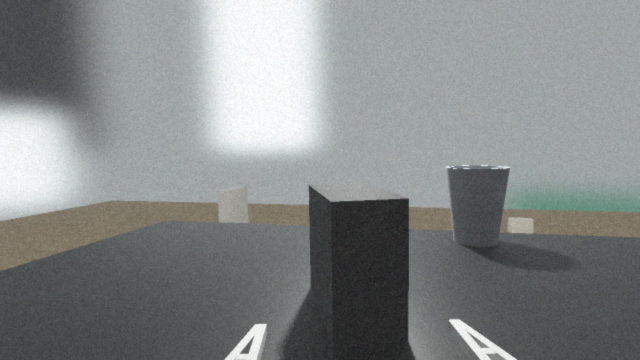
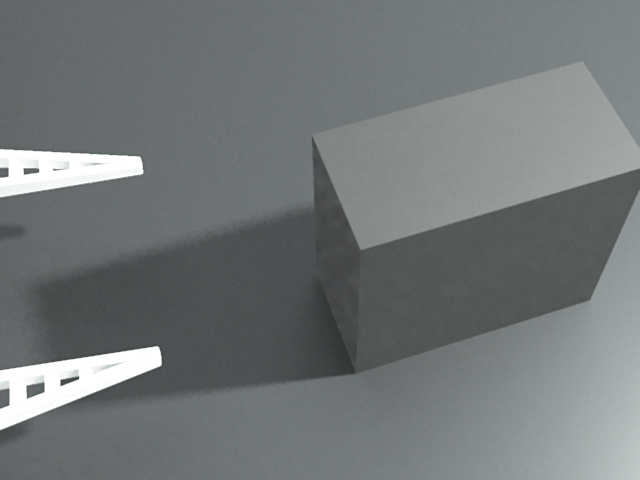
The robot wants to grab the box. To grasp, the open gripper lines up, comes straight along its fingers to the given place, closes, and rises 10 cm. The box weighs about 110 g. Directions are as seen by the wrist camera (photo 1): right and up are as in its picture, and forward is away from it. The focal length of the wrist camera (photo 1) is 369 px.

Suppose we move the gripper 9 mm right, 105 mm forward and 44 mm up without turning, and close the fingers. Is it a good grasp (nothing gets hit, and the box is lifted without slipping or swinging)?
Yes

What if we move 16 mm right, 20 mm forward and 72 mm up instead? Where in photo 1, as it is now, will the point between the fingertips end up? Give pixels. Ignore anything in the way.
(387, 162)

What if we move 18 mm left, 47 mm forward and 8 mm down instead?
(317, 306)

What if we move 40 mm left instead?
(264, 326)
